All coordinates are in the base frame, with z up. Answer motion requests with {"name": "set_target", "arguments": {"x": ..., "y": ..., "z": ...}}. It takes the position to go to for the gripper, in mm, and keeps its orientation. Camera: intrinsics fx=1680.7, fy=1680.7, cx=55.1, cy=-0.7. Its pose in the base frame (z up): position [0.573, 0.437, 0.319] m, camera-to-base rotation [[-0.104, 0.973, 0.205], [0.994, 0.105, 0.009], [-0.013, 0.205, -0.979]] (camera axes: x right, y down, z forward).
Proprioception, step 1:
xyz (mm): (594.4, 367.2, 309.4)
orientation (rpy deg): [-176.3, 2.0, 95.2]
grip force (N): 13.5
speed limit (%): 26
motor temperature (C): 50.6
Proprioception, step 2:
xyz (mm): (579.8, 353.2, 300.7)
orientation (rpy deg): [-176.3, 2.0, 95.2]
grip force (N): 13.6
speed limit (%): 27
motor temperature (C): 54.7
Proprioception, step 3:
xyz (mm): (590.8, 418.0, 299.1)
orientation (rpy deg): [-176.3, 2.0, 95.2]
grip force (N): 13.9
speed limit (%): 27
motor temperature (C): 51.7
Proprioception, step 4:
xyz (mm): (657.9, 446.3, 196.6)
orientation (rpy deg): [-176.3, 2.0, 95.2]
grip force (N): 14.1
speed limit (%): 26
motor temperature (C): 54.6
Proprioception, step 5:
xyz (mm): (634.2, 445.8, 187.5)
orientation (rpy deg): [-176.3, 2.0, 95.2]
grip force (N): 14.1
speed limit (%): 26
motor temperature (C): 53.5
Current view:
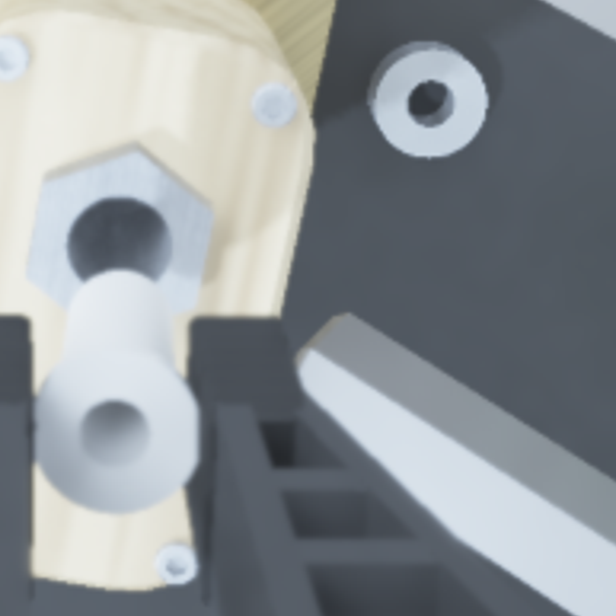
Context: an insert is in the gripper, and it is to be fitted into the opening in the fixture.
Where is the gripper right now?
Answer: (634.2, 445.8, 187.5)
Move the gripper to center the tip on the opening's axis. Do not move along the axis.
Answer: {"name": "set_target", "arguments": {"x": 631.1, "y": 445.6, "z": 187.5}}
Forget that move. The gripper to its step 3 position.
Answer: {"name": "set_target", "arguments": {"x": 590.8, "y": 418.0, "z": 299.1}}
